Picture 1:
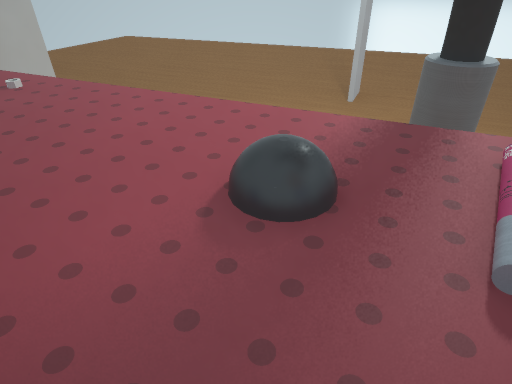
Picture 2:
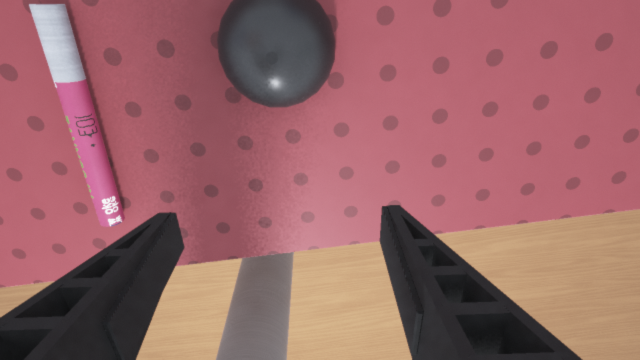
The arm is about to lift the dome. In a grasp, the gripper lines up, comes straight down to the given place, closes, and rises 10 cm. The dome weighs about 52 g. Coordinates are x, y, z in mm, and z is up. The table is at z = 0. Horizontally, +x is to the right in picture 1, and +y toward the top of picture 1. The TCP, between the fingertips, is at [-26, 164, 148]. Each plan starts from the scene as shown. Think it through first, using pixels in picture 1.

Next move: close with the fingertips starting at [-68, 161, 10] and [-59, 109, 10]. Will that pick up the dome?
Open fingertips: [224, 158] and [234, 200]
Their height above the table: 10 mm
Way in: clear.
The fingers overlap it by 11 mm from their tips.
They only catch its edge, so the first finger pushes it aside.
Answer: No.

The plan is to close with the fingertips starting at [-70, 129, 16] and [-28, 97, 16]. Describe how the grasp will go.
Open fingertips: [217, 172] and [291, 202]
Their height above the table: 16 mm
Way in: clear.
The fingers overlap it by 8 mm from their tips.
They meet a corner or a slope.
That's too steep for friction to hold.
Answer: It slips out as the fingers close.
